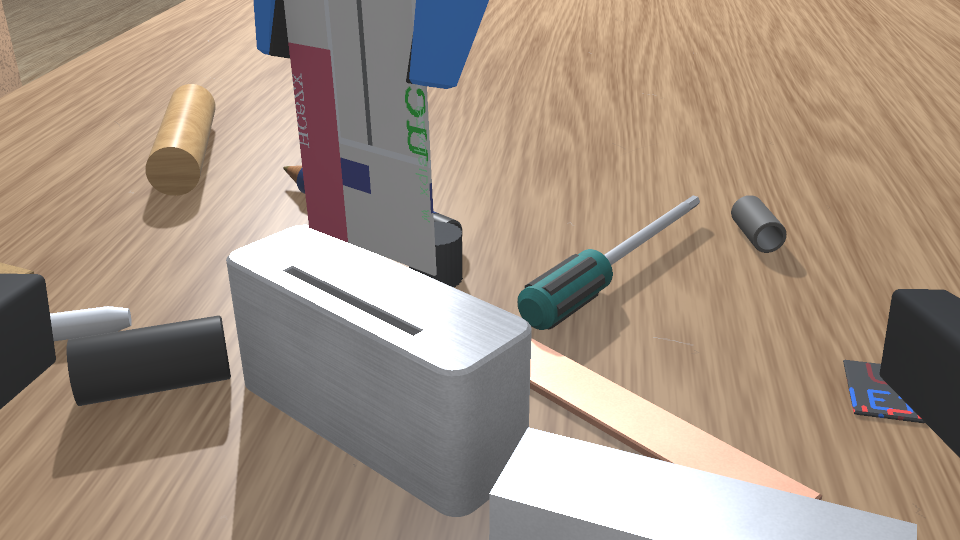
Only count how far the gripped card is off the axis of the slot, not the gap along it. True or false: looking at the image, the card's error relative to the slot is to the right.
True
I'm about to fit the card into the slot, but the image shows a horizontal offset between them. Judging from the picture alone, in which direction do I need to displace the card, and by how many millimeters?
Left, 6.6 mm.
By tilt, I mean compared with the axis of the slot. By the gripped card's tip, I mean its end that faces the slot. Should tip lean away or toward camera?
away
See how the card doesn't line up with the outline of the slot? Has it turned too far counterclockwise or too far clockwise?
clockwise
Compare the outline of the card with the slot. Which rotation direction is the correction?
Counterclockwise
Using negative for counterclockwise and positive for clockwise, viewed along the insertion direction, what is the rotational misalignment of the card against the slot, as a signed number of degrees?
+2°
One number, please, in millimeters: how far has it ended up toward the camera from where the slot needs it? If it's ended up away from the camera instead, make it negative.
+1.8 mm
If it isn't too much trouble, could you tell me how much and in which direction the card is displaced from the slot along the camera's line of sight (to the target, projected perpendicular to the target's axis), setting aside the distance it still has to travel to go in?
1.8 mm toward the camera
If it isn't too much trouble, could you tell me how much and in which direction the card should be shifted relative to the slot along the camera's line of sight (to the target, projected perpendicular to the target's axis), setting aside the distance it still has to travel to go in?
1.8 mm away from the camera
